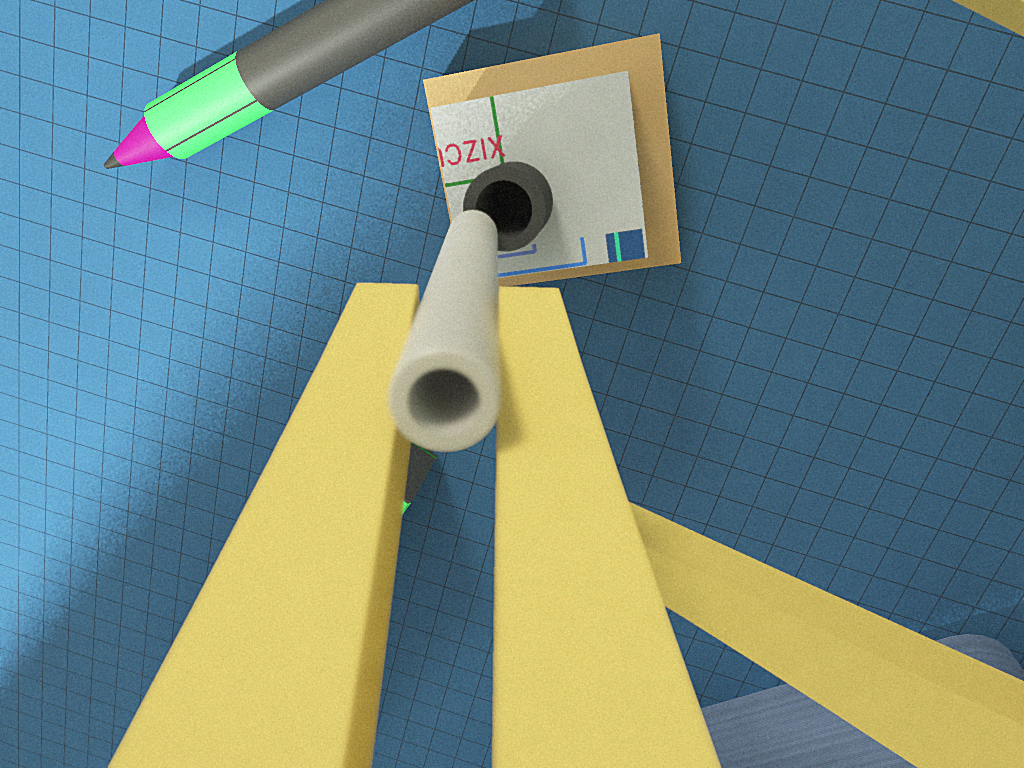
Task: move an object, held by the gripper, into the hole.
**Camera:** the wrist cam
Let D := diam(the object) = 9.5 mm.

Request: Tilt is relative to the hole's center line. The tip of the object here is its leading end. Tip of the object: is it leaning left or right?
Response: Left.
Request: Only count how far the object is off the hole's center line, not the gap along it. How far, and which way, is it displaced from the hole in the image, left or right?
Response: 6 mm left
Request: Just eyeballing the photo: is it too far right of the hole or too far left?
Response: It's too far left.
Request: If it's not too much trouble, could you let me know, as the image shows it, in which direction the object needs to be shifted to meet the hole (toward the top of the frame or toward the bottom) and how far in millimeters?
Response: Toward the top of the frame, 5 mm
